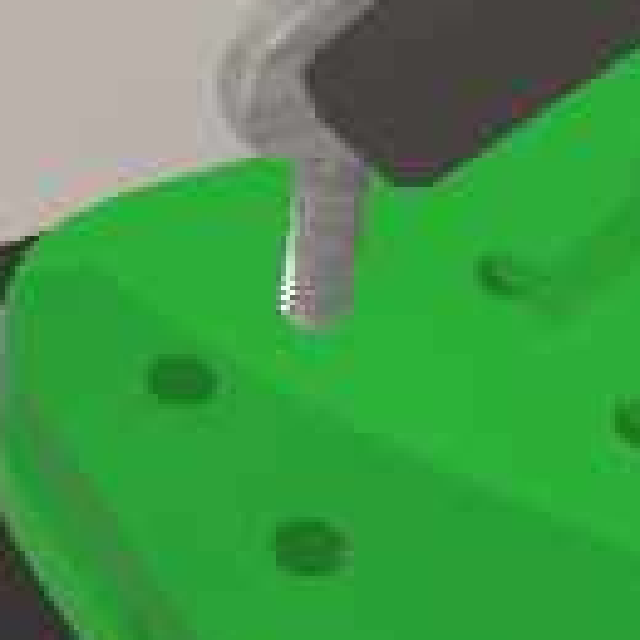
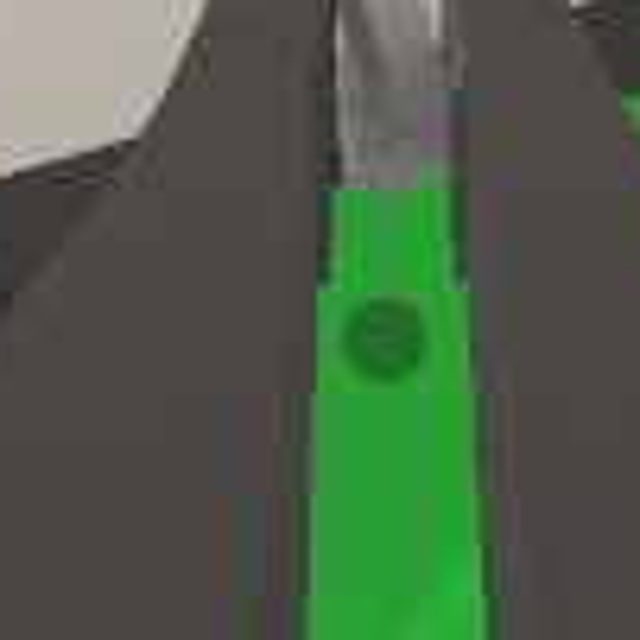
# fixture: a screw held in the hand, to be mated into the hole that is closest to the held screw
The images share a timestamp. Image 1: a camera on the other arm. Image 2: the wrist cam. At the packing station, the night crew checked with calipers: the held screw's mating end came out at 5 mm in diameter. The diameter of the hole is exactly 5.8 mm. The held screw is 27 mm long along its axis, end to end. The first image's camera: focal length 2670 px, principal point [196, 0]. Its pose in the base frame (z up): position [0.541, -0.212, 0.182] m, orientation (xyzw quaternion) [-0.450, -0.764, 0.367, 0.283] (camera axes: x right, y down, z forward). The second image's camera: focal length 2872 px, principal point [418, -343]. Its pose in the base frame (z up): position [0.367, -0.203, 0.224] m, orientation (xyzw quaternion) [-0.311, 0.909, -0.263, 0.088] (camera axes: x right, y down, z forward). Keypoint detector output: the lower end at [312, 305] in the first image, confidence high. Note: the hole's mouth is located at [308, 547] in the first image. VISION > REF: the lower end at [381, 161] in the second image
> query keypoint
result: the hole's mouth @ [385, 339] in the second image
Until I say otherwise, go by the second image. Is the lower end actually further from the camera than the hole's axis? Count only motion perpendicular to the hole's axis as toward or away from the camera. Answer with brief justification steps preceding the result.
The second image: lower end at [381, 161], hole at [385, 339]
The first image: lower end at [312, 305], hole at [308, 547]
Let g be the gap along the axis, d the offset away from the second image's camera, and s the offset to the right in the second image
s ≈ 0.0 mm
In the second image it looks 10.4 mm out along the axis: 0.32 g + 0.95 d = 10.4
In the first image it looks 15.9 mm out along the axis: 0.7 g - 0.28 d + 0.66 s = 15.9
Solving: g = 23.9 mm, d = 2.9 mm
Final answer: Yes
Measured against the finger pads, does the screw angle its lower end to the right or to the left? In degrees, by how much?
0°
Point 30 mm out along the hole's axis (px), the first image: [364, 234]
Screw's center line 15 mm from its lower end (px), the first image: [341, 132]
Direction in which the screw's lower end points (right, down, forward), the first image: [-0.10, 0.81, 0.57]
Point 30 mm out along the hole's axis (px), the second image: [381, 167]
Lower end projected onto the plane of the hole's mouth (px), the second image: [384, 298]
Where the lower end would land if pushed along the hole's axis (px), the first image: [271, 550]
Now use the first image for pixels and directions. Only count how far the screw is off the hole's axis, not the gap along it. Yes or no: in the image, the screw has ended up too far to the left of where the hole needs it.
Yes
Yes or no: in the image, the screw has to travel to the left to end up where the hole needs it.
No
